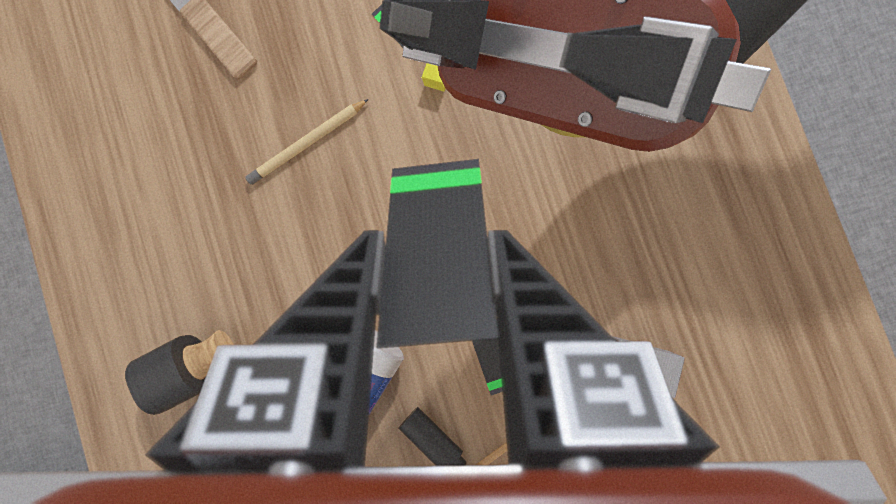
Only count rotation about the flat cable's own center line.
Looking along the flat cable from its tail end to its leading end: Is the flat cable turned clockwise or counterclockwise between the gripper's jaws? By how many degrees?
8° counterclockwise

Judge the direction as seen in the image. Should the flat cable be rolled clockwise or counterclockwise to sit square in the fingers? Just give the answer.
Clockwise

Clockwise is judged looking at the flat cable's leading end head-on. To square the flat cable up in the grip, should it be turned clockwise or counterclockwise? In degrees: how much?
8° counterclockwise
